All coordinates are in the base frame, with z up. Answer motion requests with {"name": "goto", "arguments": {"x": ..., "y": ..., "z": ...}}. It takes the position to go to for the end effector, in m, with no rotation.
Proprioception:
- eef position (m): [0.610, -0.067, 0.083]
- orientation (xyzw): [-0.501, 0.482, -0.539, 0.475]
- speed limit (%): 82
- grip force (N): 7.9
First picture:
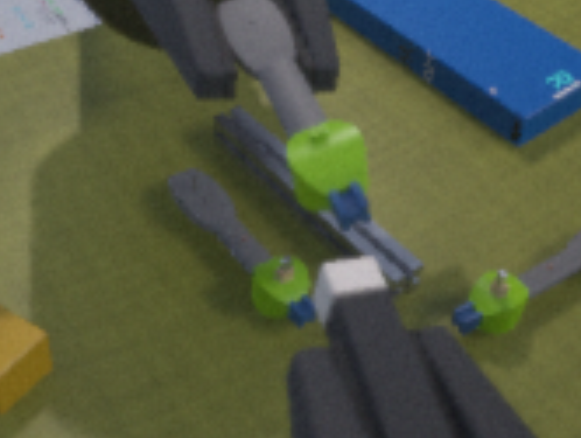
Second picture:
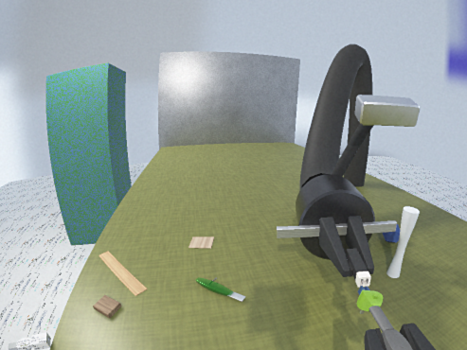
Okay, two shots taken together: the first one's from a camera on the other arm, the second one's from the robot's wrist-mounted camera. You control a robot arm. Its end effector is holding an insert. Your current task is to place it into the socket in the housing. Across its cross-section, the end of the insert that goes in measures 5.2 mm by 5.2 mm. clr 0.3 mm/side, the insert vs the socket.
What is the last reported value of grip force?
7.9 N
